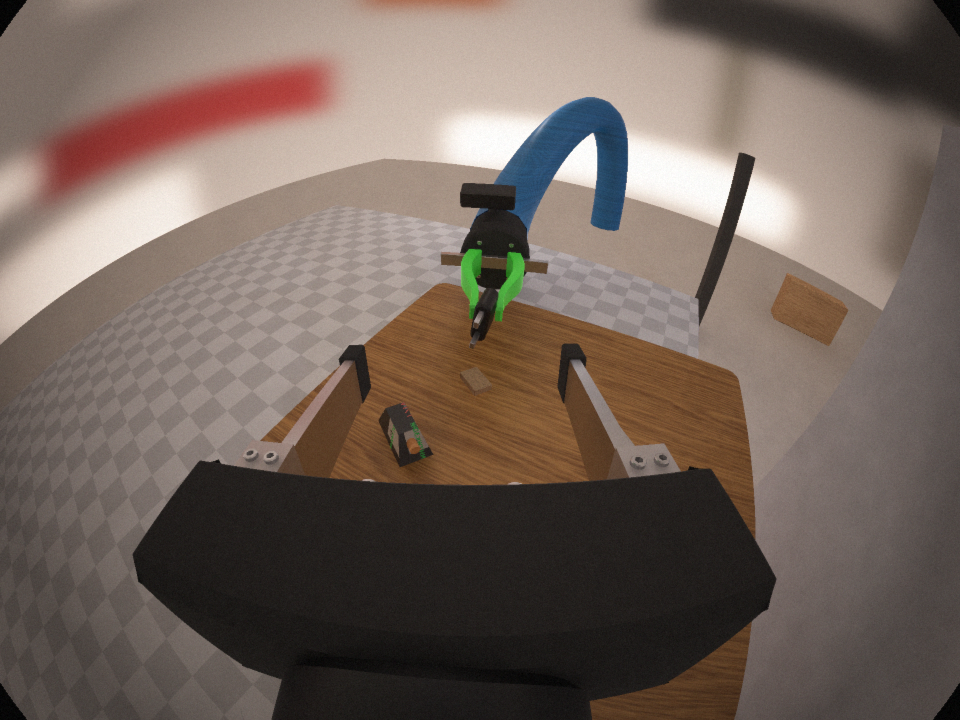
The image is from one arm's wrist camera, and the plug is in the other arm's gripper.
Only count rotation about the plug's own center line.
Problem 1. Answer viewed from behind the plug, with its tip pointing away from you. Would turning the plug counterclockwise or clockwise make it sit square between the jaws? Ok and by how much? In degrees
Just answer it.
clockwise, 7°
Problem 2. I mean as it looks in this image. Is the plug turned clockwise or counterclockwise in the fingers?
clockwise
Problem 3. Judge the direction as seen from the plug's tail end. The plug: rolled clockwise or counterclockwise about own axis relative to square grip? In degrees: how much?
counterclockwise, 7°
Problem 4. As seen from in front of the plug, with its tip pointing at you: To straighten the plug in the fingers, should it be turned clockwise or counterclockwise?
counterclockwise
